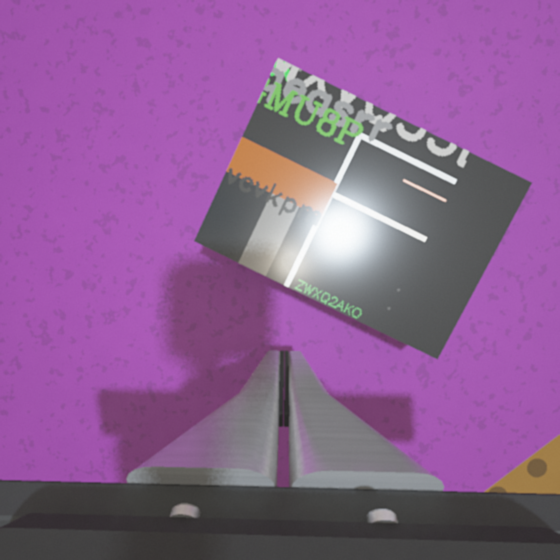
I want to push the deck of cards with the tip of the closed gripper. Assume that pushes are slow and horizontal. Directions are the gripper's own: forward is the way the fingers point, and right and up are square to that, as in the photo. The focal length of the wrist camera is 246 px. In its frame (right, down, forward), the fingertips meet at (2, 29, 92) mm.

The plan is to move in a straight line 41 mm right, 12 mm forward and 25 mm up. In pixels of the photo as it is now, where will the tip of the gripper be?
(396, 284)

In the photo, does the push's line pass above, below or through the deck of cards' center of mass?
Below it

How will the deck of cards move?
It slides, and turns counterclockwise by about 25° (seen from above).

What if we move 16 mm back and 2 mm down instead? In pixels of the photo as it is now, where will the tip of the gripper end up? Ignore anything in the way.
(283, 398)
